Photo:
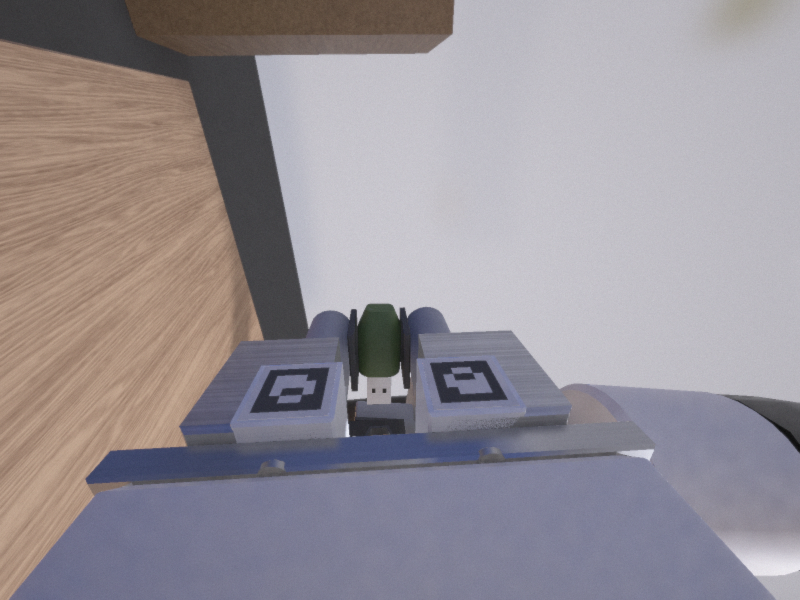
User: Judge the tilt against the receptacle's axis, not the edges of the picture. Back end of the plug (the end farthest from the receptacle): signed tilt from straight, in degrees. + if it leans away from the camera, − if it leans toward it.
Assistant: 2°
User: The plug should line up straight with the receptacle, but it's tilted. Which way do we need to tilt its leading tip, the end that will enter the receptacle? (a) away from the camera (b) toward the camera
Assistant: a
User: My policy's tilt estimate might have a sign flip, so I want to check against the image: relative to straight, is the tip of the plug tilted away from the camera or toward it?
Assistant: The tip is tilted toward the camera.
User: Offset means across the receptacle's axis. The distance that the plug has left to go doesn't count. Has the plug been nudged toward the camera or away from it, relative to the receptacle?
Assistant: Toward it
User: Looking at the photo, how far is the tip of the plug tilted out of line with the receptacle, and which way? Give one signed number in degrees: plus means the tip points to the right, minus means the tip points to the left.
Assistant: -2°
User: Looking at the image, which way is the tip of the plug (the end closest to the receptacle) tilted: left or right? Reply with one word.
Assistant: left
